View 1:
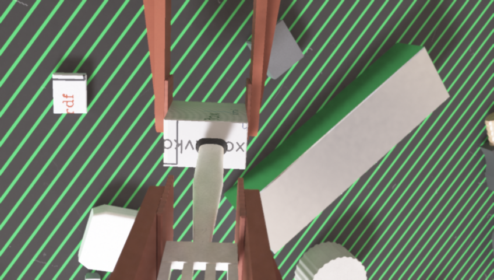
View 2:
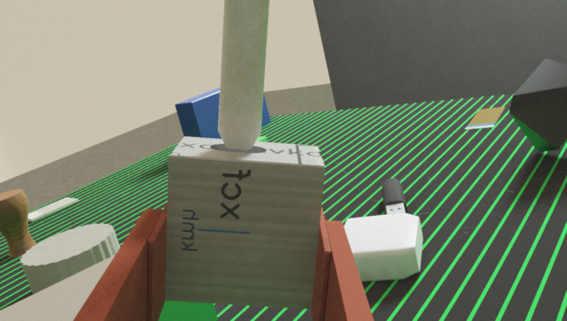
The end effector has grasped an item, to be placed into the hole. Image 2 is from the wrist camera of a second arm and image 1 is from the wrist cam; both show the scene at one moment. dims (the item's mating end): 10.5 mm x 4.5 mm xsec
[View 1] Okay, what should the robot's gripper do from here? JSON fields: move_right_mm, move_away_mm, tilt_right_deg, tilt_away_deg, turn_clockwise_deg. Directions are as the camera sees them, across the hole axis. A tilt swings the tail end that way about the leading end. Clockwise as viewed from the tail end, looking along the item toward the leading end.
{"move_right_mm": 0.0, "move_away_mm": 0.0, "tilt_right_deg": 0, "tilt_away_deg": 0, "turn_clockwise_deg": 0}
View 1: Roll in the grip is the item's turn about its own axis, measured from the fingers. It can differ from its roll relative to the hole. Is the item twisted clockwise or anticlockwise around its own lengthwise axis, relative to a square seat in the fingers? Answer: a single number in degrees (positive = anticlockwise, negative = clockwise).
0
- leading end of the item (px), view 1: (211, 147)
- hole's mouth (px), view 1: (211, 147)
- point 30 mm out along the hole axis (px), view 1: (209, 172)
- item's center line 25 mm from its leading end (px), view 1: (209, 167)
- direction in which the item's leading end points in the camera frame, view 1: [-0.04, -0.29, 0.95]
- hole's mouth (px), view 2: (238, 148)
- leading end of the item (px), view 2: (238, 147)
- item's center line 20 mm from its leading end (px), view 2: (243, 65)
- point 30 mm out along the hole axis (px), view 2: (245, 23)
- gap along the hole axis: 0.1 mm
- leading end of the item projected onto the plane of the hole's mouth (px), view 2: (238, 148)
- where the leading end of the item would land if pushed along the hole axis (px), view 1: (211, 147)
